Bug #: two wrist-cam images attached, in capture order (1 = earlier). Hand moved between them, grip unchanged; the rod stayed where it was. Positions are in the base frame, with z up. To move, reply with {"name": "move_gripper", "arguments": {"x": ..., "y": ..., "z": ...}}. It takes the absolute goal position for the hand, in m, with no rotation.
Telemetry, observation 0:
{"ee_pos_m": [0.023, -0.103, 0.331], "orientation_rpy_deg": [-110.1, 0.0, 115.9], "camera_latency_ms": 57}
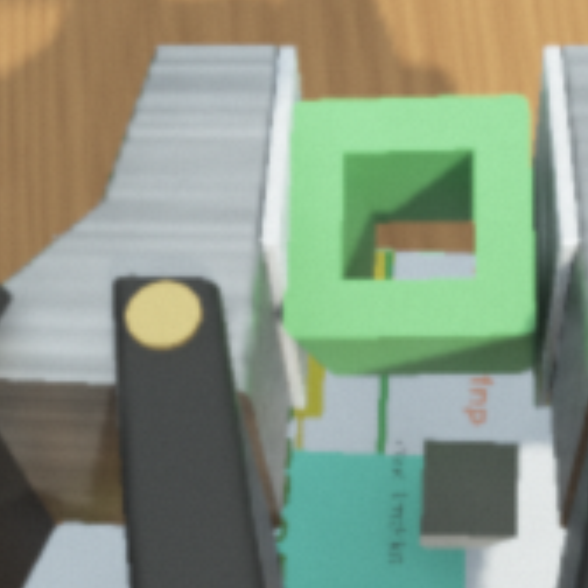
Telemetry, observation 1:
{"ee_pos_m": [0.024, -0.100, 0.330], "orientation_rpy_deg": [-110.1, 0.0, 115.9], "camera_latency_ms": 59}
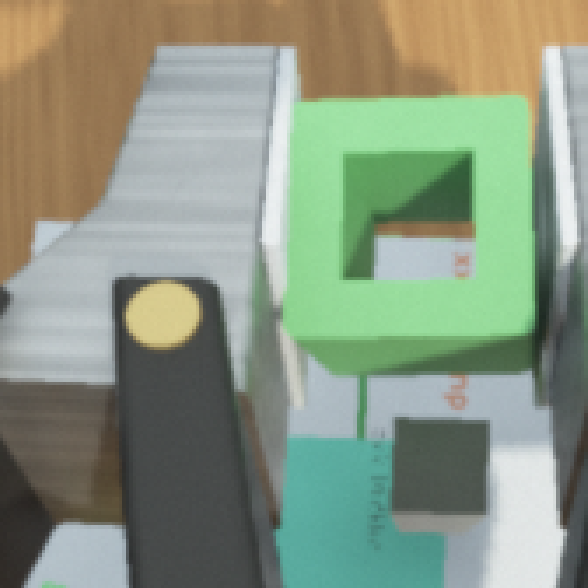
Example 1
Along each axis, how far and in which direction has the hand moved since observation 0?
[0.001, 0.003, -0.001]

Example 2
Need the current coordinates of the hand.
[0.024, -0.100, 0.330]
